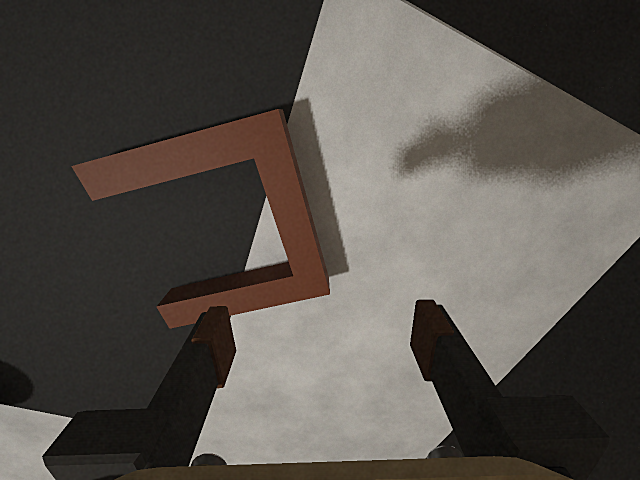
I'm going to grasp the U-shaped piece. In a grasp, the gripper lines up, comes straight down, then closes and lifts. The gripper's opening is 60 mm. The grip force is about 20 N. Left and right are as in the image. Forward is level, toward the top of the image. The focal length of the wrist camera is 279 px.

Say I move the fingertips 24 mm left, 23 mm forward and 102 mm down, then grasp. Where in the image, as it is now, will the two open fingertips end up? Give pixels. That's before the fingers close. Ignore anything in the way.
(233, 187) and (327, 184)

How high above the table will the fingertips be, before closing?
28 mm

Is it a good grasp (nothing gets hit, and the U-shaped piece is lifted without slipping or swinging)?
No.
